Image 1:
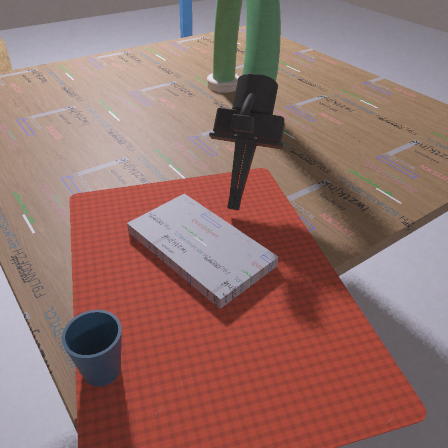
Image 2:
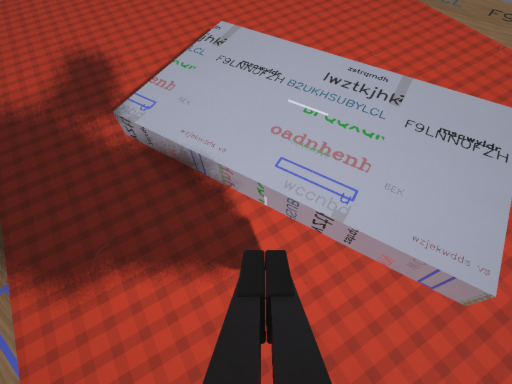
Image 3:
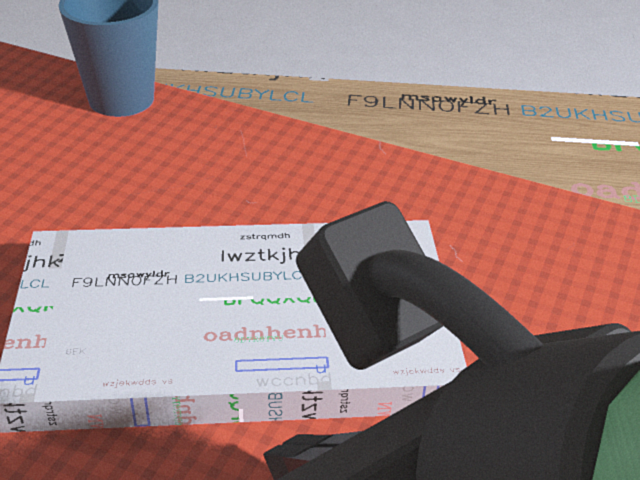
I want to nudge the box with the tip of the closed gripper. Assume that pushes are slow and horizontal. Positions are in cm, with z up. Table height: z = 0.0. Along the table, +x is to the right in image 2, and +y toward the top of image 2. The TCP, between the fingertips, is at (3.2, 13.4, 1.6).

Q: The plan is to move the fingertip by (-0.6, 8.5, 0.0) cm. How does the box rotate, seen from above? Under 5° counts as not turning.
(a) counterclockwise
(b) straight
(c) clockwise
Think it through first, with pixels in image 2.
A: The push goes from (265, 269) to (252, 129).
In image 2, it goes mostly up.
The center of mass is at (309, 124). Projected to the push's height, it's at (311, 117).
The push's line passes left of the center of mass.
Pushing up, left of the center of mass, turns it clockwise.
Answer: c

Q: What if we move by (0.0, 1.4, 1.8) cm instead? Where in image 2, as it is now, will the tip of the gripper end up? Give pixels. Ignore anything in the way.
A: (264, 222)

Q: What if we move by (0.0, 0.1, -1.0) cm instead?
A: (264, 273)

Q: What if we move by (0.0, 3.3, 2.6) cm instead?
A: (263, 175)

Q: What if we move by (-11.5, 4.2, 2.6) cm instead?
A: (12, 163)
